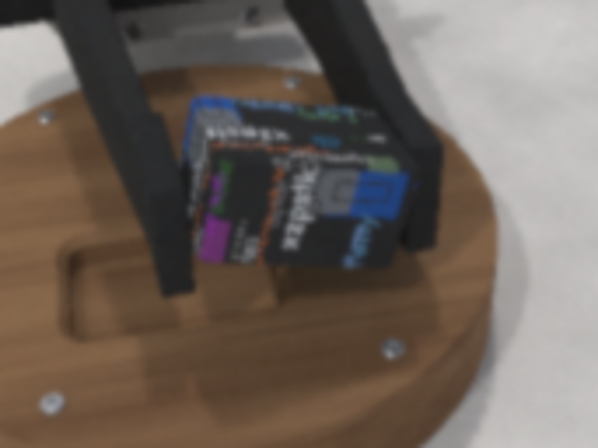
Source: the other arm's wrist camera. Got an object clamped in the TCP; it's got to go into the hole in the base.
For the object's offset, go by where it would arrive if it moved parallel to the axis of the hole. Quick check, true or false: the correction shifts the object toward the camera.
False

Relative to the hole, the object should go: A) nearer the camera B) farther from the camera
B

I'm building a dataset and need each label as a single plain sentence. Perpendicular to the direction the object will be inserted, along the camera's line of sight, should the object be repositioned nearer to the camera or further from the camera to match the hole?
It should be repositioned further from the camera.

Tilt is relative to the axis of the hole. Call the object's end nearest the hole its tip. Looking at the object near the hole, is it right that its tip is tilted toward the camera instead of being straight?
Yes

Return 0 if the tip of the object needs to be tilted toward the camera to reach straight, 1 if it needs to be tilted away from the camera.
1

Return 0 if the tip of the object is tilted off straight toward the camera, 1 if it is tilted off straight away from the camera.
0

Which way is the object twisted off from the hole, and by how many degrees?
Counterclockwise, 4°

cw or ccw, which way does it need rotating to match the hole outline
cw

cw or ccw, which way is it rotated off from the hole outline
ccw

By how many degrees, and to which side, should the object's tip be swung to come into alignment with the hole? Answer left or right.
16 degrees, right

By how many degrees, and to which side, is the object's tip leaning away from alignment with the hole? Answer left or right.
16 degrees, left

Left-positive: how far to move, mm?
22.7 mm
